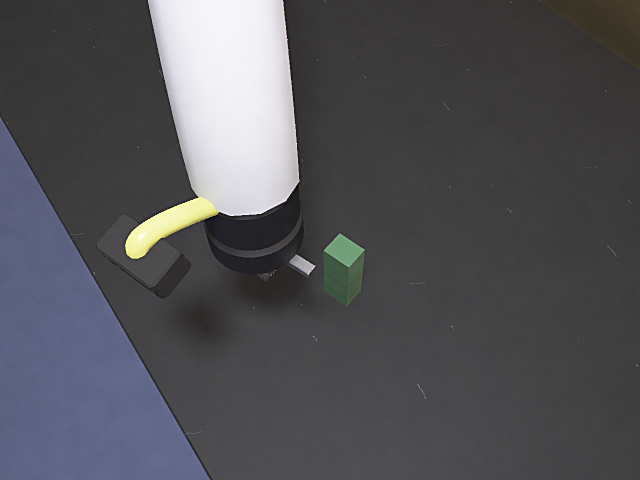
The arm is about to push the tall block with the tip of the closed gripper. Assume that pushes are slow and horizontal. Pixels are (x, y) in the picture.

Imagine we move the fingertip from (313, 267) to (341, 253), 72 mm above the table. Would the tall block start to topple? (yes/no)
yes
